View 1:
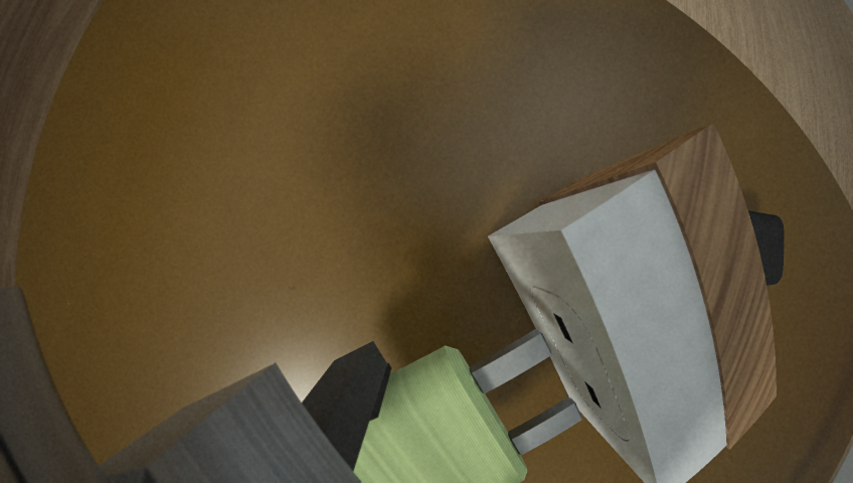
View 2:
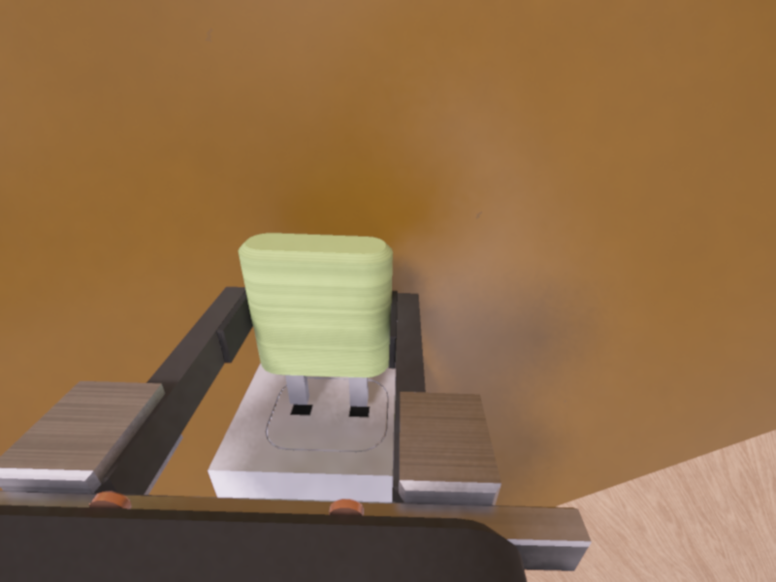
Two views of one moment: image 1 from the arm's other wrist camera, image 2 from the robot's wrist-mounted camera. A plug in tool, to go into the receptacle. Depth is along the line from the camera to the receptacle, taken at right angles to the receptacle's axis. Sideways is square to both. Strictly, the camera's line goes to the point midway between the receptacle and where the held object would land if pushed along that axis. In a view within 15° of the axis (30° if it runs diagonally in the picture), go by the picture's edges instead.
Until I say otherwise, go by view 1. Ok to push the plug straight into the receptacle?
Not yet. Move the plug 0.6 mm away from the viewer. Then guide it straight in.

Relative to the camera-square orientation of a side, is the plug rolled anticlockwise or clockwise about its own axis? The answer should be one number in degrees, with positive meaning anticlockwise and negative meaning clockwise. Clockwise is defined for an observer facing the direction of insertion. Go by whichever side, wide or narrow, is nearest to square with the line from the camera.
-32
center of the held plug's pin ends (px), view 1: [562, 376]
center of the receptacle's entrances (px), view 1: [579, 363]
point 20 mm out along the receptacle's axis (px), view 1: [509, 405]
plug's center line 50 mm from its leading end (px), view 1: [385, 464]
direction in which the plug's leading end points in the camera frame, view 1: [0.87, -0.49, 0.00]
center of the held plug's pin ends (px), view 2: [329, 402]
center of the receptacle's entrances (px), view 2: [330, 410]
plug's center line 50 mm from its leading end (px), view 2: [319, 285]
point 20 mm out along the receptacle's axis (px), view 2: [327, 371]
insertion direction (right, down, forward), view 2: [-0.04, 0.86, 0.51]
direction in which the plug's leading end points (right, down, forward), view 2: [-0.04, 0.86, 0.51]
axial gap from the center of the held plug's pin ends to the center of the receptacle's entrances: 5.4 mm
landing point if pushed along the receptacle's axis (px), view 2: [330, 412]
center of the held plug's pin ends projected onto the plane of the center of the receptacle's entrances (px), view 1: [580, 364]
